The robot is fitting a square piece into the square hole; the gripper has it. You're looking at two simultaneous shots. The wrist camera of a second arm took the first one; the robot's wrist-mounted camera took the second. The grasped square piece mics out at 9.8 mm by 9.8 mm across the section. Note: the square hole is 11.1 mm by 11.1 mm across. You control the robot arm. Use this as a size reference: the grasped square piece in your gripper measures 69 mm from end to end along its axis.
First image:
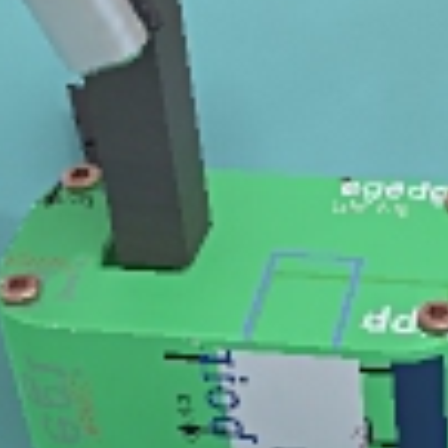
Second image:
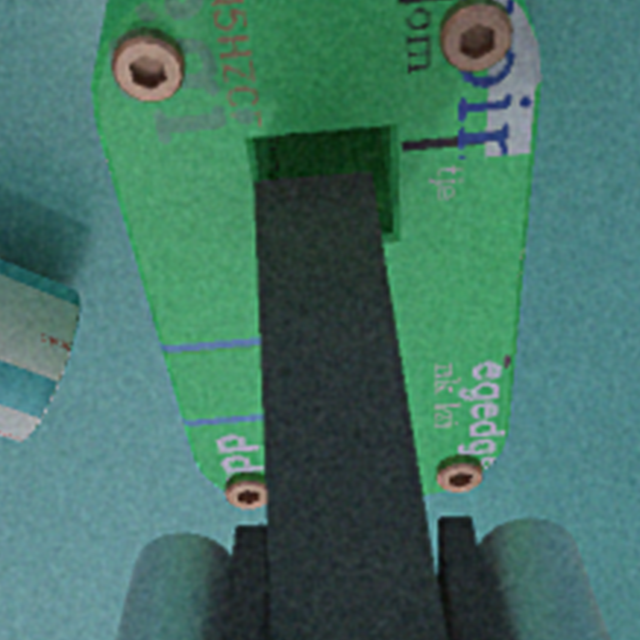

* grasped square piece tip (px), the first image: (165, 243)
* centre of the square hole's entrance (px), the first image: (151, 241)
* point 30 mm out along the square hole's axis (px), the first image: (114, 46)
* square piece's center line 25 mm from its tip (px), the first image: (138, 79)
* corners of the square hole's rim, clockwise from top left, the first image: (123, 214), (202, 218), (180, 270), (97, 265)
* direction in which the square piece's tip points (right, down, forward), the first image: [0.02, 0.80, 0.59]
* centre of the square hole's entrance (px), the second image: (326, 192)
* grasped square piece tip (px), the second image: (315, 223)
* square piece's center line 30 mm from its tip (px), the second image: (344, 512)
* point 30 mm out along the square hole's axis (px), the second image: (346, 479)
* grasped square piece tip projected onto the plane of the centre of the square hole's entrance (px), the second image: (315, 217)
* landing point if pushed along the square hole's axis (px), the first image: (166, 248)
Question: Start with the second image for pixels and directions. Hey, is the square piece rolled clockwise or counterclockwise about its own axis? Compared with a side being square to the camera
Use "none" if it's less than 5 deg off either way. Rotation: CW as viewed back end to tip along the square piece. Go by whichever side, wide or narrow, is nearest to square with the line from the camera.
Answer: none
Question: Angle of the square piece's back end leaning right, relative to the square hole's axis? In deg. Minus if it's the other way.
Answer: 2
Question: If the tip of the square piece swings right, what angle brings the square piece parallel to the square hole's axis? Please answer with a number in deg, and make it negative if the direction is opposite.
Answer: 2
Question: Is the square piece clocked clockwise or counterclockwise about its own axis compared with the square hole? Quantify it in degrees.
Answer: clockwise, 2 deg
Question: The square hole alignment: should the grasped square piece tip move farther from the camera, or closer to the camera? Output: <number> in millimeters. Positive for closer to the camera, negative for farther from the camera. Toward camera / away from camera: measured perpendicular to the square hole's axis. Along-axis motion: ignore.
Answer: 2.6
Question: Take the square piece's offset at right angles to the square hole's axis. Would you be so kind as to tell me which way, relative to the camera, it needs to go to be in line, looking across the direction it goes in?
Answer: Toward the camera
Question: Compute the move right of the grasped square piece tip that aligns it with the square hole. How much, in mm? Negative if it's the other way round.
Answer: 1.1
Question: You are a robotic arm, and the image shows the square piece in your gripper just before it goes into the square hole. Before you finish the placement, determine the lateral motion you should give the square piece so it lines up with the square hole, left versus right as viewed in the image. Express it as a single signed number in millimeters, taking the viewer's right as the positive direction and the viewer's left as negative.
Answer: +1.1 mm
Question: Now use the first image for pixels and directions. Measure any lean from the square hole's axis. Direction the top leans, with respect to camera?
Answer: Away from the camera.
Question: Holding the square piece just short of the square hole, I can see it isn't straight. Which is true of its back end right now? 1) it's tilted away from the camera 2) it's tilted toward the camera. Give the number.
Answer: 1
